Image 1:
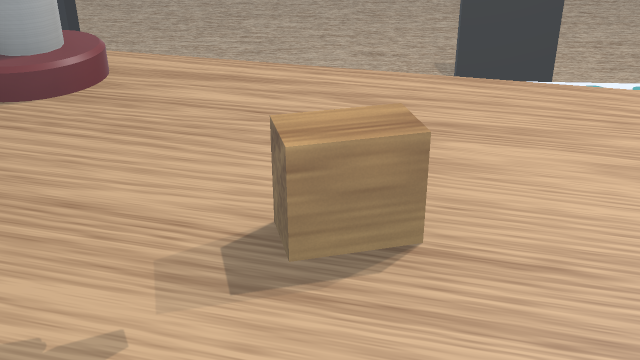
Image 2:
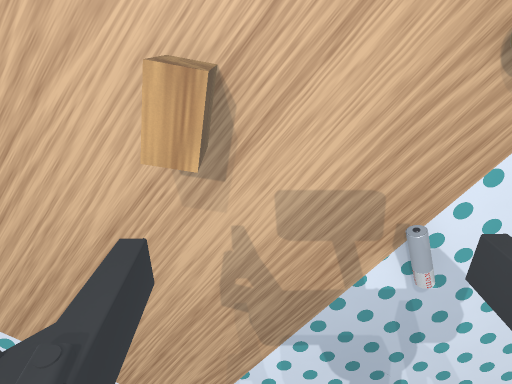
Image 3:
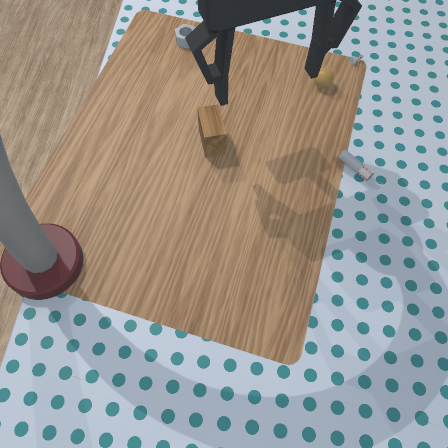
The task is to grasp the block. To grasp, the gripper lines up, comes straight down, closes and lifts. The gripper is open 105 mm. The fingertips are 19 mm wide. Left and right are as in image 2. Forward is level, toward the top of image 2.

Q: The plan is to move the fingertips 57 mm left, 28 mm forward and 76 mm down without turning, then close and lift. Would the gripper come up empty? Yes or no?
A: No
